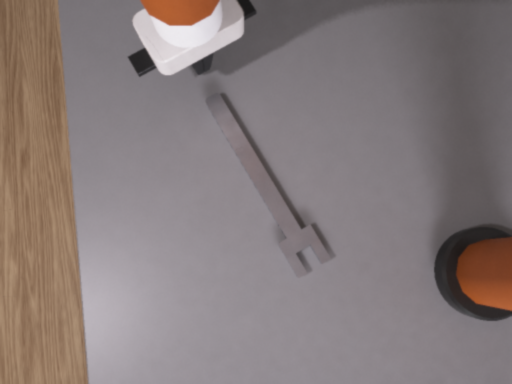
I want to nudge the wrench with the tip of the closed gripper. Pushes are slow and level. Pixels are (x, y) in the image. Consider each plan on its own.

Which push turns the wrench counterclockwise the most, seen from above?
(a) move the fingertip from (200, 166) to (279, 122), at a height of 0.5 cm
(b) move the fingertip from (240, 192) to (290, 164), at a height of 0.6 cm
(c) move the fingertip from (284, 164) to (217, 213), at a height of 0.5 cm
(c)

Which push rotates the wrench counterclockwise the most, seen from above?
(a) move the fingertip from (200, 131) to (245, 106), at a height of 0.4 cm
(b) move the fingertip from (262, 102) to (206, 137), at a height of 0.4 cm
(b)

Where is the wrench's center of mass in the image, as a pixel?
(266, 188)

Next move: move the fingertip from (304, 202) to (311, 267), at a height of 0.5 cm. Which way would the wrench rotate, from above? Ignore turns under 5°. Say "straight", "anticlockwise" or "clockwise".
clockwise

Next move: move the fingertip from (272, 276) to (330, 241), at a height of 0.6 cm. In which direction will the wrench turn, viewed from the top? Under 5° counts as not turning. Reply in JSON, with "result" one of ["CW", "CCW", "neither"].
{"result": "CCW"}

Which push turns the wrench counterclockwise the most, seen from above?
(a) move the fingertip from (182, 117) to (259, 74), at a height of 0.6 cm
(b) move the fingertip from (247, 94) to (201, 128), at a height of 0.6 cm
(b)

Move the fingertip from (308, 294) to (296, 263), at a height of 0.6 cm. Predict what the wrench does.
It slides along with almost no turn.

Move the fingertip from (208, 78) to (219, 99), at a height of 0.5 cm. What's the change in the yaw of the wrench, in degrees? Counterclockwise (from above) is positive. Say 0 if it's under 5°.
0

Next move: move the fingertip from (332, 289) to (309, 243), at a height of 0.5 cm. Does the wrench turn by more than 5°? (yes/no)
no

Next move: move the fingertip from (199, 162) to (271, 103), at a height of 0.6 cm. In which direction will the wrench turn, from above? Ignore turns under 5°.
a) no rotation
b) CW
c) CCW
b
